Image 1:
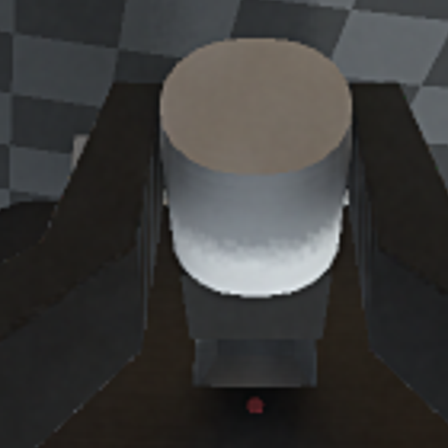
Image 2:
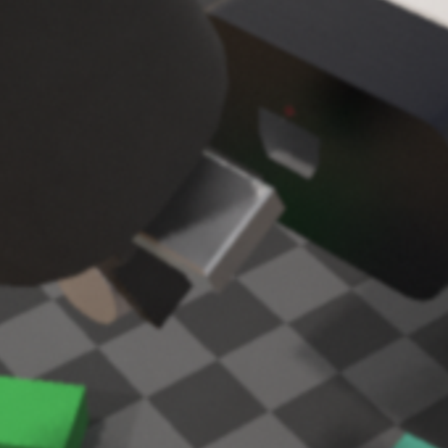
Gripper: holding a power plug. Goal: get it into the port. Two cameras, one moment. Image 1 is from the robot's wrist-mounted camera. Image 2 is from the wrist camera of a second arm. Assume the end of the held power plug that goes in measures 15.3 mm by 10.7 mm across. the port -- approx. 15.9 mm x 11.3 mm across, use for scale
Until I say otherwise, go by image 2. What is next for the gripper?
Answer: It's lined up and straight, so push it straight in.
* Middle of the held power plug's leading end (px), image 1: (256, 299)
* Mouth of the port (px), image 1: (255, 347)
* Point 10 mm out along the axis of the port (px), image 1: (255, 319)
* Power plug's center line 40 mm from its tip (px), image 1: (255, 111)
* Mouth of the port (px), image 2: (289, 144)
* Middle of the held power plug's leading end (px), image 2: (235, 181)
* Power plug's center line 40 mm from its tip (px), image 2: (88, 283)
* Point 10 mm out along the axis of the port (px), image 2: (256, 167)
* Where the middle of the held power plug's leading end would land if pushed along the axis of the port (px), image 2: (288, 144)
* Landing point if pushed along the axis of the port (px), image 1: (256, 347)
